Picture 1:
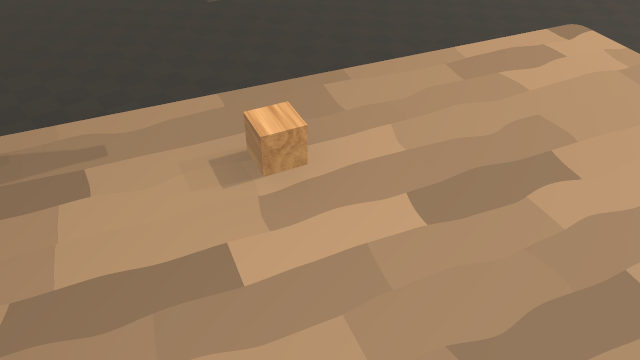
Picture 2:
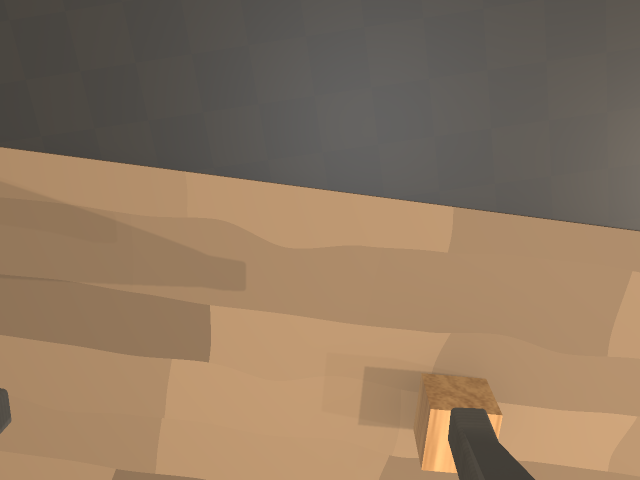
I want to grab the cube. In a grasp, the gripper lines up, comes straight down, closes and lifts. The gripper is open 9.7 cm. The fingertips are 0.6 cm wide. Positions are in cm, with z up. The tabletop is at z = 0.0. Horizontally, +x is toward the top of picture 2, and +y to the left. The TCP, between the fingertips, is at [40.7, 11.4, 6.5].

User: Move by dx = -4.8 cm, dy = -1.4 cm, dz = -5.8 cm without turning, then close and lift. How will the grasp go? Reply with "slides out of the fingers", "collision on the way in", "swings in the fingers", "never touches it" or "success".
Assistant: collision on the way in

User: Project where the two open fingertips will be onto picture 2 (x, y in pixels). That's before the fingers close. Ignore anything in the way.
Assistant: [163, 437] and [453, 449]

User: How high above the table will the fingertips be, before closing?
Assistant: 0.6 cm

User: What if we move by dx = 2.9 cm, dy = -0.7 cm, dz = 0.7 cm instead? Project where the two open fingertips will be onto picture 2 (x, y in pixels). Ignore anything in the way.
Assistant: [7, 295] and [500, 314]

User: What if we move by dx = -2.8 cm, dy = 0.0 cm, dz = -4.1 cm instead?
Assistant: [95, 413] and [419, 427]

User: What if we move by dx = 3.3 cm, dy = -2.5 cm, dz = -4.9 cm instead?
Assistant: [170, 207] and [516, 219]
